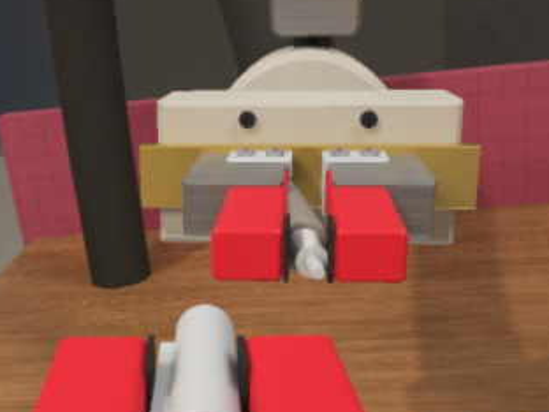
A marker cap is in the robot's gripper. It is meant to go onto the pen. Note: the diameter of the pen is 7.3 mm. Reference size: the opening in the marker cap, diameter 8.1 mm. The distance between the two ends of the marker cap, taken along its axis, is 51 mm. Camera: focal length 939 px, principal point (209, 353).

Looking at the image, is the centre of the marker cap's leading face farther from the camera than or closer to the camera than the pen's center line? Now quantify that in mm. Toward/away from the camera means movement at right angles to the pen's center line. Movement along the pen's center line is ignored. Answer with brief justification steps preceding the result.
Leading end at (204, 331), pen at (318, 273)
Gap along the axis ≈ 7.3 mm
Pushed straight on, it lands at (203, 319)
Its miss has a component of 12.7 px farther from the camera
Scale that way ≈ 5.13 px/mm
Offset = 12.7 / 5.13 = 2.5 mm
Answer: 2.5 mm farther

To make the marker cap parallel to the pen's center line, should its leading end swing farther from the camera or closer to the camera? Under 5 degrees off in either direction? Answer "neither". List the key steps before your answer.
Leading end at (204, 331)
30 mm back along its center line: (204, 391)
If it were straight, that would be at (209, 394)
The difference has a component of 5.0 px closer to the camera
At about 6.18 px/mm, that's 5.0 / 6.18 = 0.8 mm
Its rear end leans asin(0.8 / 30) = 2° that way, so its leading end points farther from the camera
Answer: neither

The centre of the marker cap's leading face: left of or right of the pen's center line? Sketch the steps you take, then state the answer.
Leading end at (204, 331), pen at (318, 273)
Gap along the axis ≈ 7.3 mm
Pushed straight on, it lands at (203, 319)
Its miss has a component of 123.0 px left
Scale that way ≈ 5.36 px/mm
Offset = 123.0 / 5.36 = 22.9 mm
Answer: left

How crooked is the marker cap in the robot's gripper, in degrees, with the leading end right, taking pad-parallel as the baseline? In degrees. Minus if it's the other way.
1

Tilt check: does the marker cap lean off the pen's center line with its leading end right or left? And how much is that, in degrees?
1 degree right

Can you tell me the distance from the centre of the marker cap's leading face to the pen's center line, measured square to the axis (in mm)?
23.1
